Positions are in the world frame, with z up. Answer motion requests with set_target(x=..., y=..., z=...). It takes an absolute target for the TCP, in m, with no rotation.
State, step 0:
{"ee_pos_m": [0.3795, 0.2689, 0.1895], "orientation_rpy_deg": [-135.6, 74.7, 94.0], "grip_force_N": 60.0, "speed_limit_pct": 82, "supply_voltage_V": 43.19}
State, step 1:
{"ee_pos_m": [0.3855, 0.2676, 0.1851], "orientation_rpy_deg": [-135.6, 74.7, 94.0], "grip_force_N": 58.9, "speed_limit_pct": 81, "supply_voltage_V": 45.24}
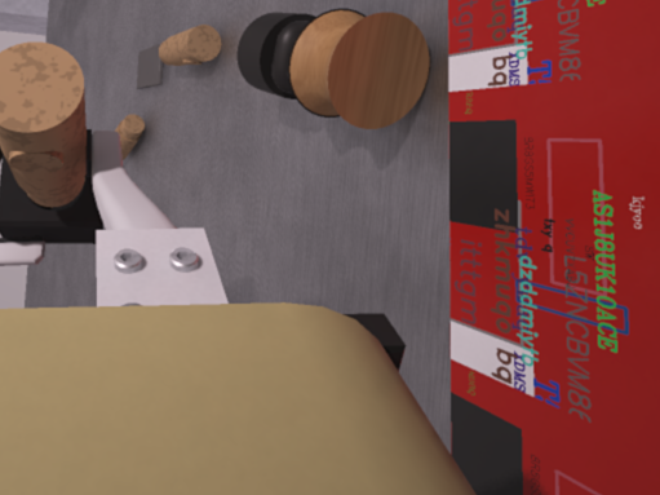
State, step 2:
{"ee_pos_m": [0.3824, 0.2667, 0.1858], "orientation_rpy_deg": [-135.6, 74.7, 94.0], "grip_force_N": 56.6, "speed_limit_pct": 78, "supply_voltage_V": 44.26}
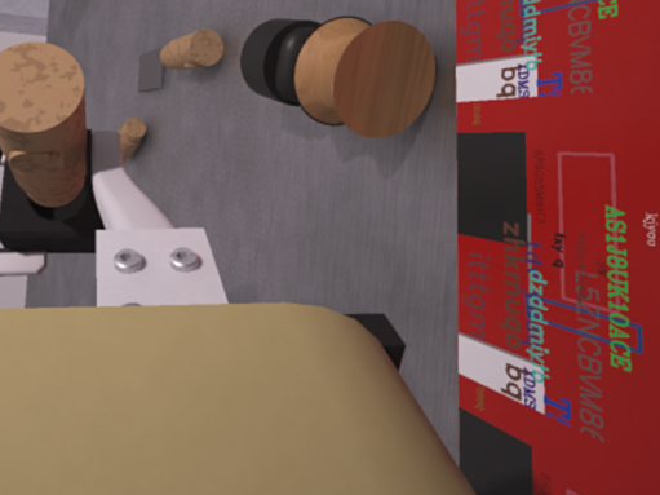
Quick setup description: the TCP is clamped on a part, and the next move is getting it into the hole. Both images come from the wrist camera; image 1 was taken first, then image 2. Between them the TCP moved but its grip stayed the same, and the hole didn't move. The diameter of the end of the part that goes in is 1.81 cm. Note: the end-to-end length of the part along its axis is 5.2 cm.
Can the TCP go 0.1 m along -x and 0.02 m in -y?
set_target(x=0.2824, y=0.2467, z=0.1858)
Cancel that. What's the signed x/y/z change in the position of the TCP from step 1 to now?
[-0.0031, -0.0009, 0.0007]
